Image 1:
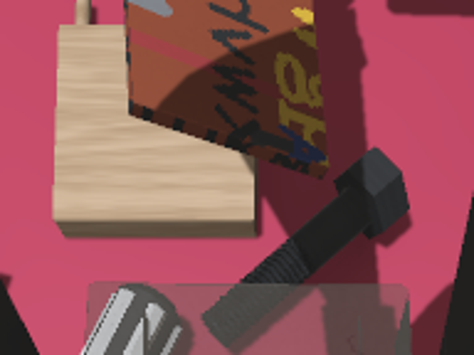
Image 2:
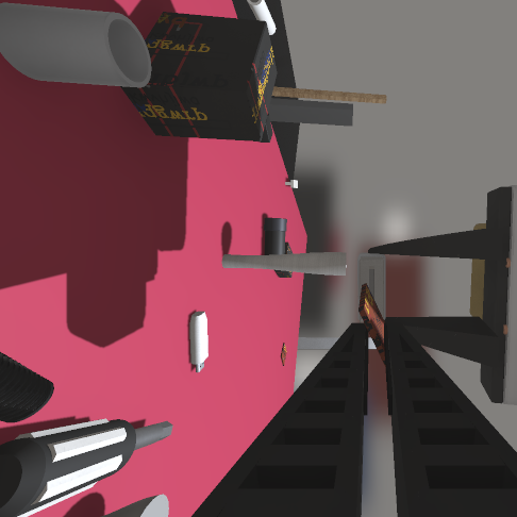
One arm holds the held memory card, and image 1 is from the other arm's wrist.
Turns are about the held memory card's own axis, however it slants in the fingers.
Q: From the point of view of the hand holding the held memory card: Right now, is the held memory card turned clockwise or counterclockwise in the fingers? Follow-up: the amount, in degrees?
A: 25 degrees counterclockwise

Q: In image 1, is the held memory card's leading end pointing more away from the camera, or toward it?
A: Toward

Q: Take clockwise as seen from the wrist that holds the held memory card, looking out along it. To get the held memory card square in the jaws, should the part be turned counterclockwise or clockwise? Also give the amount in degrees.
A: 25 degrees clockwise

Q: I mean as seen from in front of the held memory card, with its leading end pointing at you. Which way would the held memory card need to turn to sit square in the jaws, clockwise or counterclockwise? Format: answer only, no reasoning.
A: Counterclockwise

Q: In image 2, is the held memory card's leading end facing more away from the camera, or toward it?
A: Away
